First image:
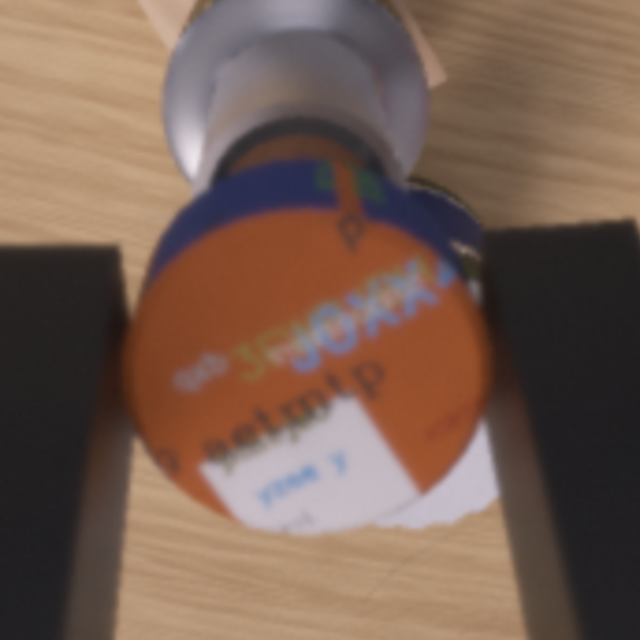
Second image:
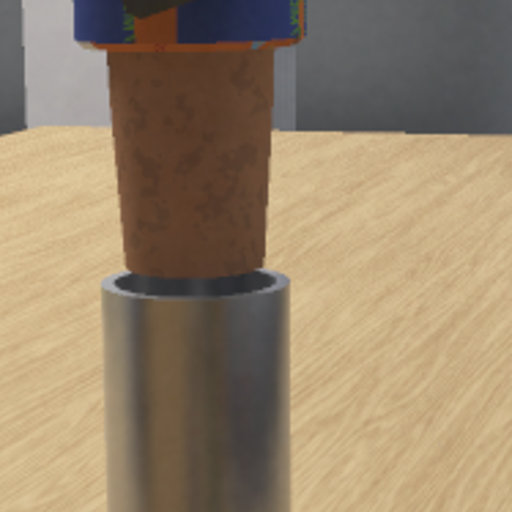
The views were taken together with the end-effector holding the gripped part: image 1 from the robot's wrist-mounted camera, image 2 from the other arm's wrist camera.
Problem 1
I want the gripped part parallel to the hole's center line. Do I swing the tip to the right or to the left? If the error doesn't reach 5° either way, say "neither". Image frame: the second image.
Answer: neither
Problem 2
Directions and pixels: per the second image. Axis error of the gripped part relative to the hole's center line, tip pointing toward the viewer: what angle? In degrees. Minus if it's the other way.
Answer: 0
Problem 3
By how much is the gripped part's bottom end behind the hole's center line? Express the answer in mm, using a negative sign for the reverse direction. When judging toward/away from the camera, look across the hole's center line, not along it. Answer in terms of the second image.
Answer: 0.0
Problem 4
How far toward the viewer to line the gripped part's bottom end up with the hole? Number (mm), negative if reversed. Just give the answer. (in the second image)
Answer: 0.0
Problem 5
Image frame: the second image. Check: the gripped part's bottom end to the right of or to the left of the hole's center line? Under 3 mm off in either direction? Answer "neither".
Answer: neither
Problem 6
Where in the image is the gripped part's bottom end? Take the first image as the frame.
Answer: (300, 212)
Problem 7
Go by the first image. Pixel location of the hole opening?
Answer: (299, 206)
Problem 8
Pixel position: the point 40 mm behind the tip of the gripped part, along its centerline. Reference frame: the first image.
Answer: (306, 367)
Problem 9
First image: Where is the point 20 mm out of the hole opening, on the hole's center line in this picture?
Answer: (302, 269)
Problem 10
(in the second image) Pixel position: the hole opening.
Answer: (195, 281)
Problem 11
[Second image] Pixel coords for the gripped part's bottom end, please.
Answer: (194, 265)
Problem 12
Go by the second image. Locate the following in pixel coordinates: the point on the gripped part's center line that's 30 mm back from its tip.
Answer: (190, 26)
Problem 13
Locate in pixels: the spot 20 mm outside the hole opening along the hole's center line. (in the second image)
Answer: (192, 123)
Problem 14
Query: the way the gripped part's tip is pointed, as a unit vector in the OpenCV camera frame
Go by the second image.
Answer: [0.02, 0.98, 0.20]
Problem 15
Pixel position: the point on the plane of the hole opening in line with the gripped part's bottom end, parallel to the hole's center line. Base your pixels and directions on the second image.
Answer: (195, 281)
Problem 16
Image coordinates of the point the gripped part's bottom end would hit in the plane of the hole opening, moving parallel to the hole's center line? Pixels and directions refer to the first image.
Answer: (299, 206)
